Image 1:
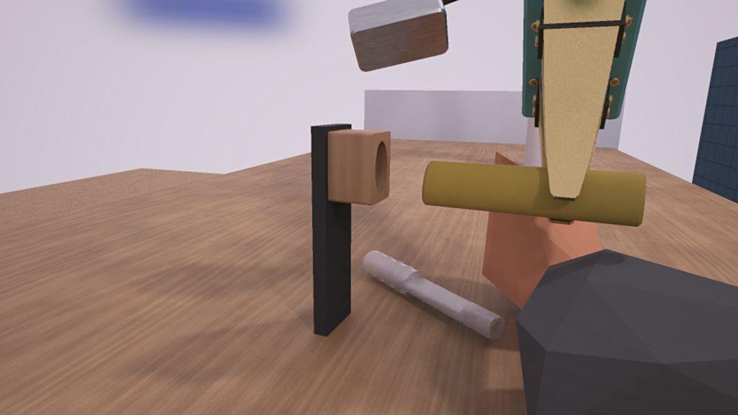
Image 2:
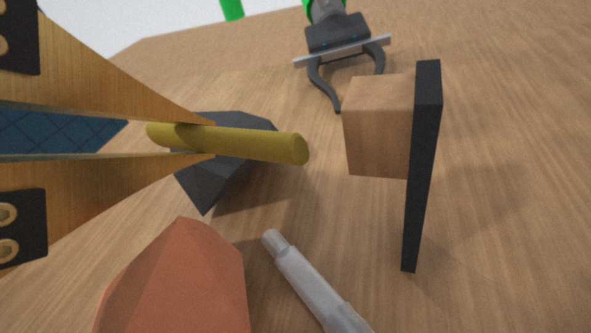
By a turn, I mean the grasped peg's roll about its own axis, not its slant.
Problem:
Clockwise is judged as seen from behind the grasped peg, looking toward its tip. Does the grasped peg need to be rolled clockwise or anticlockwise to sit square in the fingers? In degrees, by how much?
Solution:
24.6 deg clockwise
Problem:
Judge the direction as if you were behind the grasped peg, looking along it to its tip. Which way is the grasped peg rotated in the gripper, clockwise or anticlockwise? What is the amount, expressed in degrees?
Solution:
24.6 deg anticlockwise
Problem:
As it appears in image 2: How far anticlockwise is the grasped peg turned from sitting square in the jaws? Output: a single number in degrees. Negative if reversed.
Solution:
-24.6
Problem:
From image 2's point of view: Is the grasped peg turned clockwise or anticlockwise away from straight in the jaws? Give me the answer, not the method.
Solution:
clockwise
